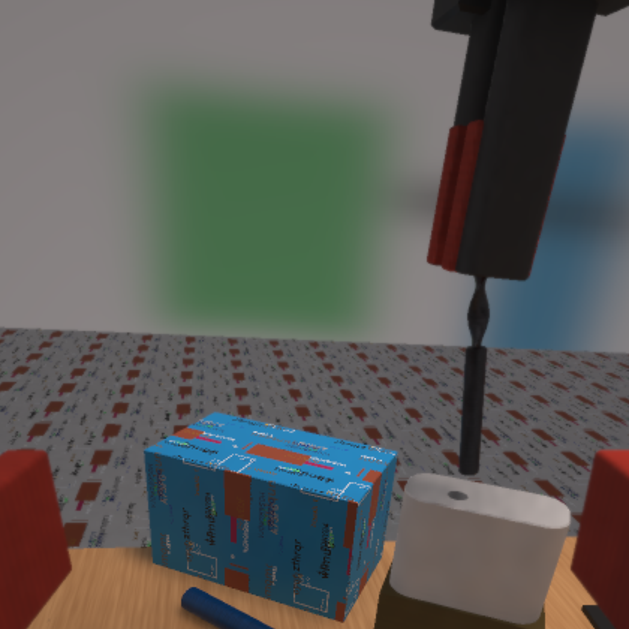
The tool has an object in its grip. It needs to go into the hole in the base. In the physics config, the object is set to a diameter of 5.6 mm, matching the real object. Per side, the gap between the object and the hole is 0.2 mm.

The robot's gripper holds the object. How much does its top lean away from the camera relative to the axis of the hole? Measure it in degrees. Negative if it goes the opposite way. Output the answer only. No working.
7
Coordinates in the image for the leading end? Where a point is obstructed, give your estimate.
[468, 473]
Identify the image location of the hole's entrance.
[457, 495]
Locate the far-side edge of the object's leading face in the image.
[469, 471]
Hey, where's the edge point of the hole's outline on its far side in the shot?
[458, 491]
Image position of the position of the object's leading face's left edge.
[460, 473]
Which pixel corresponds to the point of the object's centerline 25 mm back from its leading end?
[474, 384]
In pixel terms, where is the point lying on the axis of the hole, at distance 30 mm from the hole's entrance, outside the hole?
[479, 395]
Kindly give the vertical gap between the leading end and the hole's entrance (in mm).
7.4
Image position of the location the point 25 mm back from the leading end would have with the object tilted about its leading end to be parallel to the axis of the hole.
[487, 387]
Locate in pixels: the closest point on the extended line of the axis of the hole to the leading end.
[462, 472]
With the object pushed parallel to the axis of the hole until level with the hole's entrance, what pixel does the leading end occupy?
[463, 496]
